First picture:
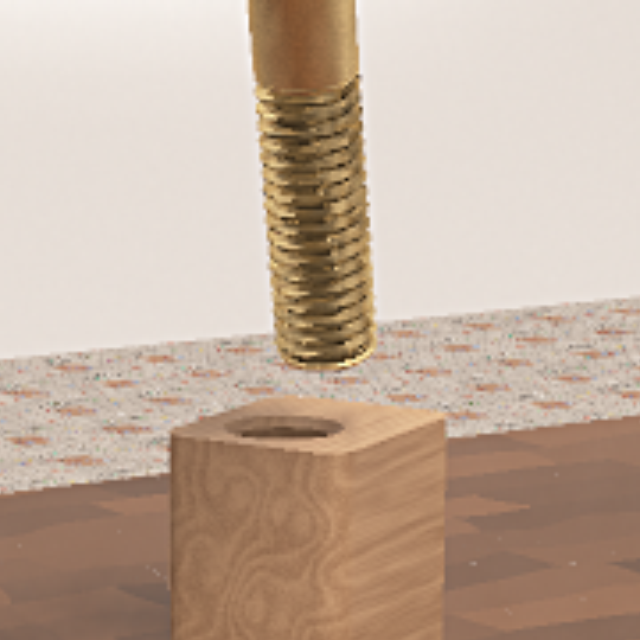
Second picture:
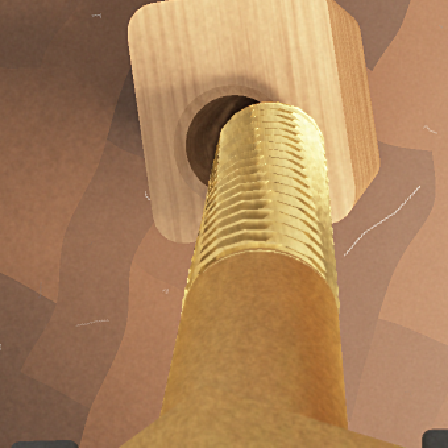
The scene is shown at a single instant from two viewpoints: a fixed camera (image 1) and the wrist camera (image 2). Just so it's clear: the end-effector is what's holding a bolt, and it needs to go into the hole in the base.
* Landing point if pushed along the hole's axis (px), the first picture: [326, 434]
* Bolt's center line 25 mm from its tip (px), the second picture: [267, 209]
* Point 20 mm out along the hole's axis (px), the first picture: [283, 325]
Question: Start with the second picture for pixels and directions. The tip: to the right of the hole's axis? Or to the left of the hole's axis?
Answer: Right
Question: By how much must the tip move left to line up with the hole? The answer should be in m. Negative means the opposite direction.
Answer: 0.0107
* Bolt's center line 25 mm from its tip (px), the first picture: [318, 231]
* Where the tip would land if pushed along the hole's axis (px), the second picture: [285, 145]
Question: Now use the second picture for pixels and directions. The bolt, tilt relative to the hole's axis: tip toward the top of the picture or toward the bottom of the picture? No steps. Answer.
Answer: Up
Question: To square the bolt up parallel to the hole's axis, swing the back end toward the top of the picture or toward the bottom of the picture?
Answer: Up
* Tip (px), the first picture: [326, 348]
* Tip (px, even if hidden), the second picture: [270, 151]
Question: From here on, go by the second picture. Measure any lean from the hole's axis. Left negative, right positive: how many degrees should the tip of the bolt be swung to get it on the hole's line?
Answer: 8°
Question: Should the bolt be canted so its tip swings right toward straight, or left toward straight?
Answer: Right
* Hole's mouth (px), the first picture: [283, 427]
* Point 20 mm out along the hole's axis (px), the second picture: [208, 152]
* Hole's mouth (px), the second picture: [232, 145]
